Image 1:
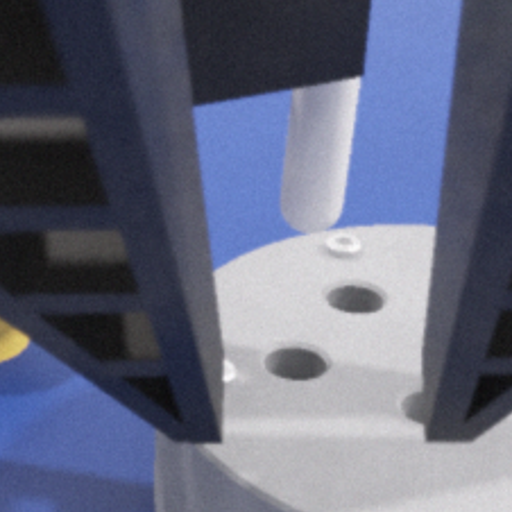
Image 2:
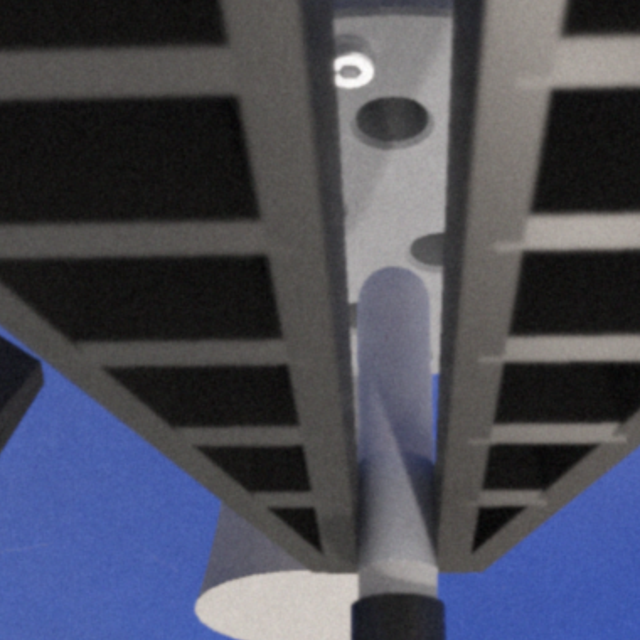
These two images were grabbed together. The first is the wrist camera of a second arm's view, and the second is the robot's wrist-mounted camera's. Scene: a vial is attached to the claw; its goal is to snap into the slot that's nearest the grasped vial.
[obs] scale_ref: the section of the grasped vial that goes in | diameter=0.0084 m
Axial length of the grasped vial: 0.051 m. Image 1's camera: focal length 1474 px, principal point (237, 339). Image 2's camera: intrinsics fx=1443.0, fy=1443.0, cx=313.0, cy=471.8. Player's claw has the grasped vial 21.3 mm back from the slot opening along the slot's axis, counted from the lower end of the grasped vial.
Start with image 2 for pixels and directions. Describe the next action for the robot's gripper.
It's lined up and straight, so slide it straight in.
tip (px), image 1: (307, 229)
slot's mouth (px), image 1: (295, 360)
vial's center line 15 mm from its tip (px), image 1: (320, 128)
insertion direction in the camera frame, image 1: [-0.05, 0.84, 0.53]
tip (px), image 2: (393, 271)
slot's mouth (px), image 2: (392, 123)
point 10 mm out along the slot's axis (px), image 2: (392, 191)
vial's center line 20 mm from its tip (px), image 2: (395, 427)
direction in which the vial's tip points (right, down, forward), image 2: [0.01, -0.93, 0.38]
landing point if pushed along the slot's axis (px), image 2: (392, 124)
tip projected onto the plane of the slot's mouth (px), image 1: (296, 360)

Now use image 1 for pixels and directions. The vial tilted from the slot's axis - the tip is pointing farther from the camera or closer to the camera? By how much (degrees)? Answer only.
1° closer
